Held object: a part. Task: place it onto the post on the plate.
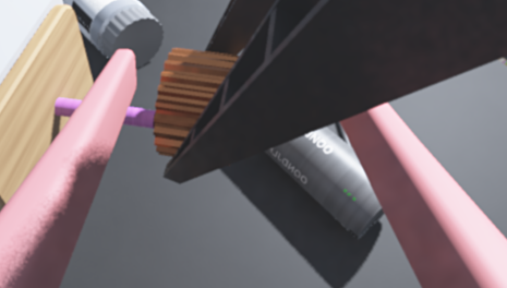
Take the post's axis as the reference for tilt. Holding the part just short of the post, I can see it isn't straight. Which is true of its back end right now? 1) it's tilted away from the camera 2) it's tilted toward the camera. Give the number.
2

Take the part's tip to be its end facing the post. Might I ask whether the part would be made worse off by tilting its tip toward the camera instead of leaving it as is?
No

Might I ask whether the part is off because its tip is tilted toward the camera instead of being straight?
No

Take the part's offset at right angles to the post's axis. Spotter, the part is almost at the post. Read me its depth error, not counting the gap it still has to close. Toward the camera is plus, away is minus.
+7.4 mm

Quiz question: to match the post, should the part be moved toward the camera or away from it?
Away from it

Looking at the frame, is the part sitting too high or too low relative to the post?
Too high
